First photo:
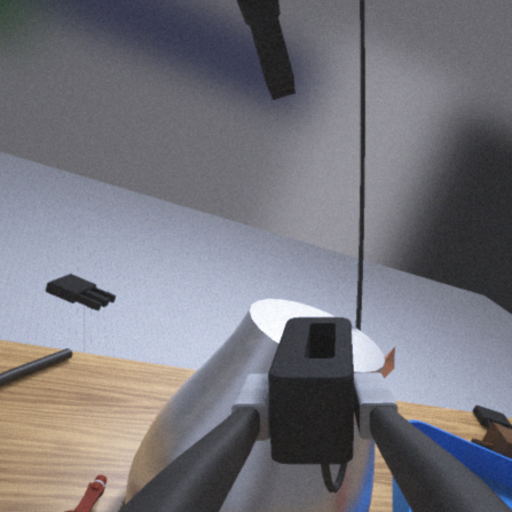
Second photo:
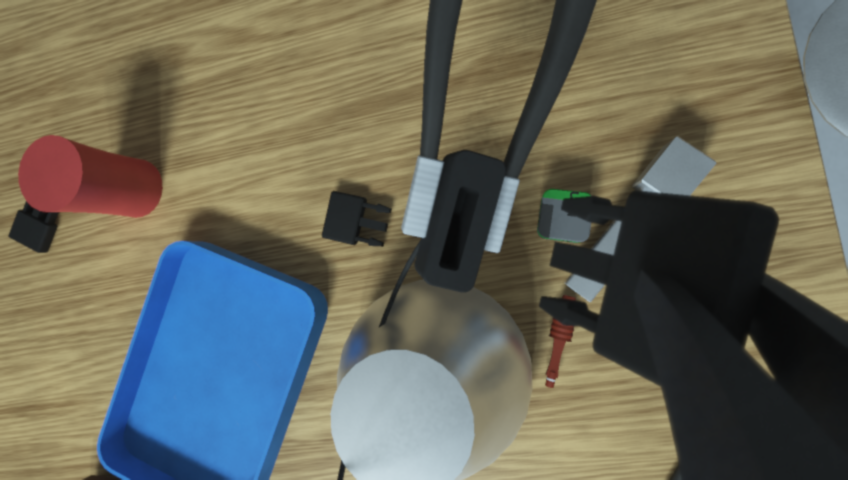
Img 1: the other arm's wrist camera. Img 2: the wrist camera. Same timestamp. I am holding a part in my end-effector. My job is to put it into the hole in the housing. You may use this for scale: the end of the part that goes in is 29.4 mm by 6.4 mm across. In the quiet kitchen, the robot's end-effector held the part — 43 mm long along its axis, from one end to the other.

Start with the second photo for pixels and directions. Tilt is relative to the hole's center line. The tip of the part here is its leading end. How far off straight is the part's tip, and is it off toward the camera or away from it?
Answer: 15°, toward the camera
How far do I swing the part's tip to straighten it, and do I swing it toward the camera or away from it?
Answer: 15°, away from the camera
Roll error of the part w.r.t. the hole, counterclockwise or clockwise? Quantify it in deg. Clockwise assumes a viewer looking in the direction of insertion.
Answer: counterclockwise, 4°
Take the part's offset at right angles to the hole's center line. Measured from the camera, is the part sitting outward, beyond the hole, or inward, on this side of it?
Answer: Outward
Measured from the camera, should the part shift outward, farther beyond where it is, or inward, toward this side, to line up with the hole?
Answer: Inward
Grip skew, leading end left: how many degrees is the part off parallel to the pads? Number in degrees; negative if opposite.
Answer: 25
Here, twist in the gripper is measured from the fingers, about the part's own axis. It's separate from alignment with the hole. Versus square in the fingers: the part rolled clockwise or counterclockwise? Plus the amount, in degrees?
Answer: clockwise, 12°
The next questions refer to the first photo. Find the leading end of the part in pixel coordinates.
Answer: (282, 90)
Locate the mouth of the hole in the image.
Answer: (321, 338)
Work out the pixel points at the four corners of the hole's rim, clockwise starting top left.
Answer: (310, 322), (336, 323), (334, 358), (303, 358)
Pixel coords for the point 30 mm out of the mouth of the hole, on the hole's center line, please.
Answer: (320, 229)
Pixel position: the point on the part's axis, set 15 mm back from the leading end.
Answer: (264, 24)
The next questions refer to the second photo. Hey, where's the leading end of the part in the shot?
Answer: (561, 254)
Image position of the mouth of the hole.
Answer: (459, 229)
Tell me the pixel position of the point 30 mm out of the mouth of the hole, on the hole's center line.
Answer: (482, 238)
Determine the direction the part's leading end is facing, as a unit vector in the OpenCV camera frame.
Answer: [-0.41, -0.17, 0.90]
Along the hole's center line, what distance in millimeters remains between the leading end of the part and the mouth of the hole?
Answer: 64.1 mm
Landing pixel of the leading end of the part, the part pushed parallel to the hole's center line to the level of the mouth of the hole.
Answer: (483, 229)
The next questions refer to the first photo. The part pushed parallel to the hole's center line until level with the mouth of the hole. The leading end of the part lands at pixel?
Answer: (288, 341)
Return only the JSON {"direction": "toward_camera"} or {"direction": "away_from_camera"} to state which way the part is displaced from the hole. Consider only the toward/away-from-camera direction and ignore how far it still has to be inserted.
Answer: {"direction": "toward_camera"}
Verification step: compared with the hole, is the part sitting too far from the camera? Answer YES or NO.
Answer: NO
